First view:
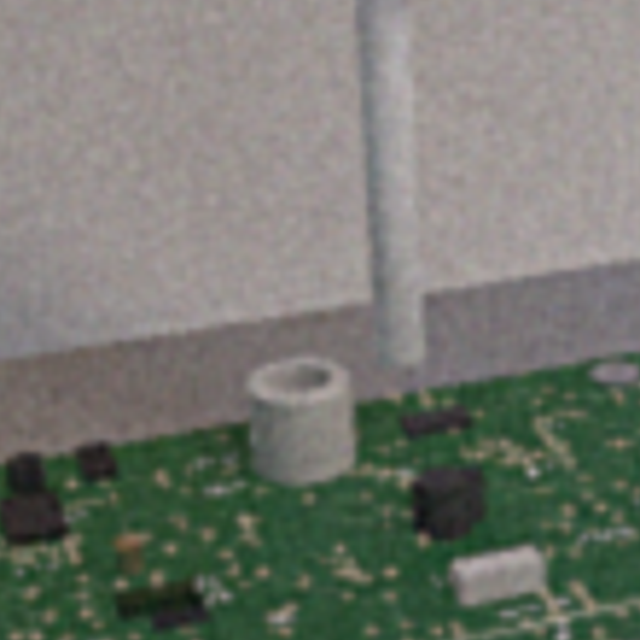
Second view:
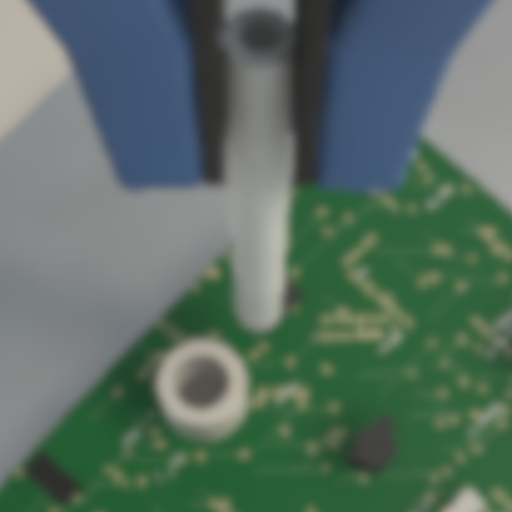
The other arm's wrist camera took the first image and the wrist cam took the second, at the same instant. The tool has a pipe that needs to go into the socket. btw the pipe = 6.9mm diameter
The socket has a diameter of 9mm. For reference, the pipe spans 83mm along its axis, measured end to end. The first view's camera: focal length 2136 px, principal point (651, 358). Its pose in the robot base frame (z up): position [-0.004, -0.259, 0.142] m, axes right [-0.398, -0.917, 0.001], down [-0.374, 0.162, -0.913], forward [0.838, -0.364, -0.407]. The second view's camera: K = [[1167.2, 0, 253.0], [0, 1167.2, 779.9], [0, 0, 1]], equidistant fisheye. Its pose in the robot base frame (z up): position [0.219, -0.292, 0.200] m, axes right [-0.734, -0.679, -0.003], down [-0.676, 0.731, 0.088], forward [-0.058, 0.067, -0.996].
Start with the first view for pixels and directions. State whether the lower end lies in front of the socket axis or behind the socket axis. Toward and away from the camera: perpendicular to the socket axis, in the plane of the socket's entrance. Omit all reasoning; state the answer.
behind

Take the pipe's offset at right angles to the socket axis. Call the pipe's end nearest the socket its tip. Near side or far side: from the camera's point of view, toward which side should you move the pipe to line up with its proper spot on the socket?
Near side

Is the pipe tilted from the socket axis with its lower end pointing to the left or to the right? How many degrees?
0.0 degrees

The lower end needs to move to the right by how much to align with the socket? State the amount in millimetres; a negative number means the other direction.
-13.9

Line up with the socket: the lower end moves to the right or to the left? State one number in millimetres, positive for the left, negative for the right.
13.9

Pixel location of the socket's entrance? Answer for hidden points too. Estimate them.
(298, 378)

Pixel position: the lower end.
(399, 355)

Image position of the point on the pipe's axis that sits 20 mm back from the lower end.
(392, 218)

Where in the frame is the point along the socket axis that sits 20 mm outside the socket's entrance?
(288, 239)

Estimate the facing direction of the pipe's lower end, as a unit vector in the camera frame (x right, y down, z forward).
[0.00, 0.91, 0.41]

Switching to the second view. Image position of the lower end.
(258, 309)

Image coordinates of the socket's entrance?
(201, 382)

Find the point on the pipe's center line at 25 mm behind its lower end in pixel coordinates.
(258, 254)

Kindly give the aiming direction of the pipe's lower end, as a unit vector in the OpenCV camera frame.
[0.00, -0.09, 1.00]

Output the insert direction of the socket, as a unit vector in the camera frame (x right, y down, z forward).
[0.00, -0.09, 1.00]

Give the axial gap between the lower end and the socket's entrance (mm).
0.1

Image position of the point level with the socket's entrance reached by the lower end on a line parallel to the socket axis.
(258, 309)

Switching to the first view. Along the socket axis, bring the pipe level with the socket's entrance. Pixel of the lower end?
(399, 356)

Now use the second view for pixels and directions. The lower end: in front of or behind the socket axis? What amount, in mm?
11.1 mm behind

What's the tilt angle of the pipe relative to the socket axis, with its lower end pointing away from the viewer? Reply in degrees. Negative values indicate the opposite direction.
0.0

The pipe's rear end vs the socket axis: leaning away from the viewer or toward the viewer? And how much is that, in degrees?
0.0 degrees
